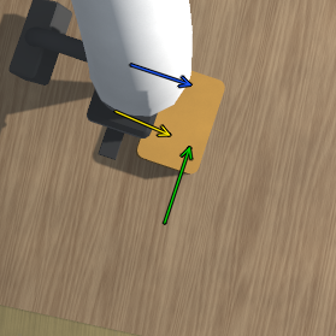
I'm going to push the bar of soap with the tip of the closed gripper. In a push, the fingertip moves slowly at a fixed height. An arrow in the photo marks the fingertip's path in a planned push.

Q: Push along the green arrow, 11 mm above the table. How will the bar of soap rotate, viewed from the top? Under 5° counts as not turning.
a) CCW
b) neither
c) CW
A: a
